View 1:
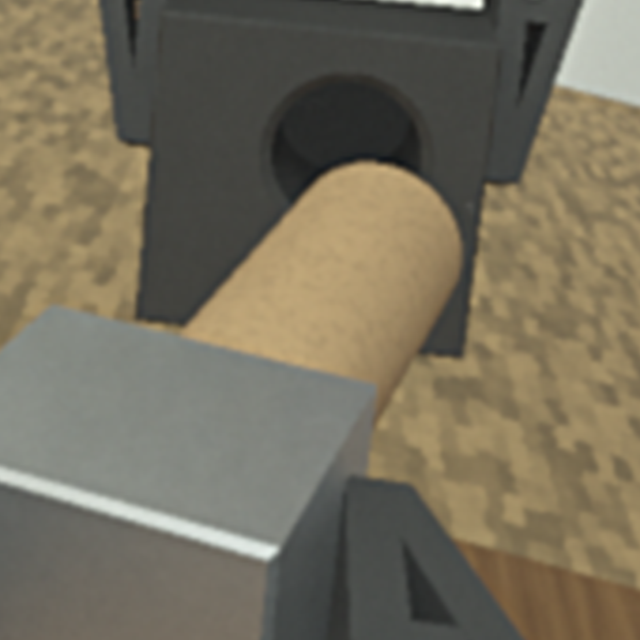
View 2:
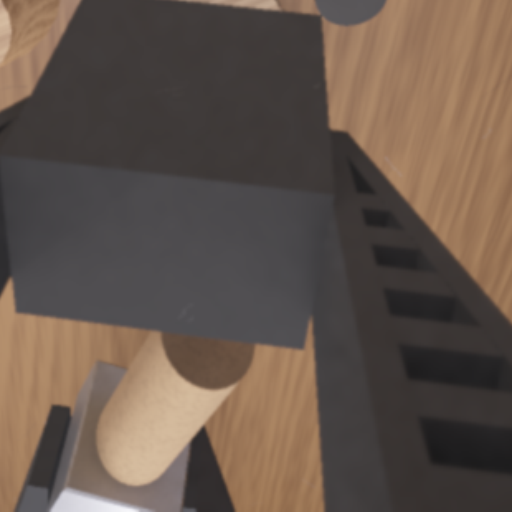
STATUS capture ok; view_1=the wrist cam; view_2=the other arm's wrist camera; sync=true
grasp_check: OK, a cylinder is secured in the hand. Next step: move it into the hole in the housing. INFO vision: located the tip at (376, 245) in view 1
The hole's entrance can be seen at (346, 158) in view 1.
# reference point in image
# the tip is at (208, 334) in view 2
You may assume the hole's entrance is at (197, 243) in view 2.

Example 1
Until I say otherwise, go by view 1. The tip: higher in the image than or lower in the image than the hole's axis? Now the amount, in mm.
Lower, 2 mm
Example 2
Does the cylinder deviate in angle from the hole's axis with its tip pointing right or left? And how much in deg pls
Right, 17 degrees
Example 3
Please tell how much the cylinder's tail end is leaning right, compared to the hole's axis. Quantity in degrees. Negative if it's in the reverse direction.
-17
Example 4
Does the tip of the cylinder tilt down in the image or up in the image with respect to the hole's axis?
Up
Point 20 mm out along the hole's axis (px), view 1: (348, 208)
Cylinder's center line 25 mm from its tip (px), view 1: (293, 360)
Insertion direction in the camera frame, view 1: [0.10, -0.17, 0.98]
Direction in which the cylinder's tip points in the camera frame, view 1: [0.38, -0.26, 0.89]
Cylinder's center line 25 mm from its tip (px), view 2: (165, 394)
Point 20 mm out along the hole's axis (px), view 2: (190, 329)
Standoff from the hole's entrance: 24 mm
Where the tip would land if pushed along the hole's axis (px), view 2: (217, 233)
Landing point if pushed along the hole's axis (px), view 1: (370, 180)
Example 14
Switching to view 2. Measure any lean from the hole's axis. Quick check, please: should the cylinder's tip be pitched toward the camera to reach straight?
No
